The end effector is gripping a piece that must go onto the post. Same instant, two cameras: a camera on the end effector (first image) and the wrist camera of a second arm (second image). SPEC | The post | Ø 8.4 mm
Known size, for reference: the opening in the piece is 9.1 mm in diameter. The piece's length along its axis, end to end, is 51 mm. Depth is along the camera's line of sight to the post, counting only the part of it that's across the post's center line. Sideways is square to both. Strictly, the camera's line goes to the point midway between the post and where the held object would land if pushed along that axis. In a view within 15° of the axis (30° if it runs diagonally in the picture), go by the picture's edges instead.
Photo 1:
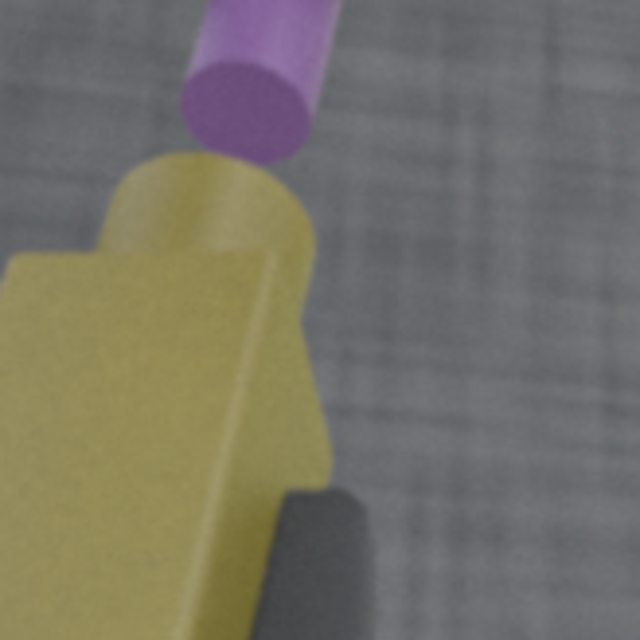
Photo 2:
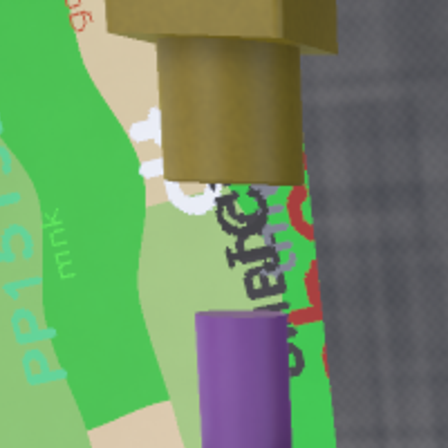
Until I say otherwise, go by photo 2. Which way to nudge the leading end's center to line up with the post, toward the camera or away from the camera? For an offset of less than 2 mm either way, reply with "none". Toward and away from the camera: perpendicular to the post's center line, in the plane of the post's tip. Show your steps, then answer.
Photo 2: leading end at [235, 183], post at [241, 313]
Photo 1: leading end at [213, 231], post at [245, 114]
Let g be the gap along the axis, d the offset away from photo 2's camera, and s the offset to the right in photo 2
s ≈ 0.0 mm
In photo 2 it looks 12.1 mm out along the axis: 1.0 g + 0.09 d = 12.1
In photo 1 it looks 0.0 mm across the axis (right is positive): 0.69 d - 0.73 s = 0.0
Solving: g = 12.1 mm, d = 0.0 mm
Answer: none
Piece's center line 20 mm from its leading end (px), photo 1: [153, 453]
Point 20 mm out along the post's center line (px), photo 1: [191, 314]
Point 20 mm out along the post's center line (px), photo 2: [231, 96]
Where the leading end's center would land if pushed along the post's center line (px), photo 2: [241, 313]
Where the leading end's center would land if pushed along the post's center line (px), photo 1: [245, 114]
